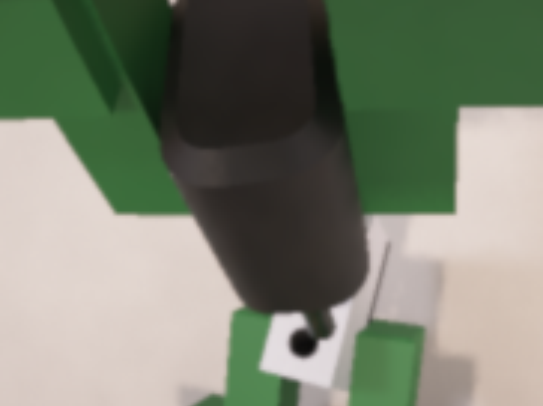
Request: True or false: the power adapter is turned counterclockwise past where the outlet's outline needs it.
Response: True

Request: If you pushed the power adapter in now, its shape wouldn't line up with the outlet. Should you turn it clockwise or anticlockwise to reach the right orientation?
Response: Turn it clockwise.

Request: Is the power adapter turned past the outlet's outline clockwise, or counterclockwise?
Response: counterclockwise

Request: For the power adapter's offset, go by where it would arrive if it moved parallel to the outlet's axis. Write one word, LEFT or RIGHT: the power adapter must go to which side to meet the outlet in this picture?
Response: LEFT

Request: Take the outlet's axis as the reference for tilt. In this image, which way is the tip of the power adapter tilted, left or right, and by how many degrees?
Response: Left, 3 degrees

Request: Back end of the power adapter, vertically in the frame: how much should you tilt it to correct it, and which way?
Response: 15°, down

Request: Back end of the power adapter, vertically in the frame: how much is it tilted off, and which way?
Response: 15°, up

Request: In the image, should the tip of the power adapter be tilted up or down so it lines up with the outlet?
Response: up

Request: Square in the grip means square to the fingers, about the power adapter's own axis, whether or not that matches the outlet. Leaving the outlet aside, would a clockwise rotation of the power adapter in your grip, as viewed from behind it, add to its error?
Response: No
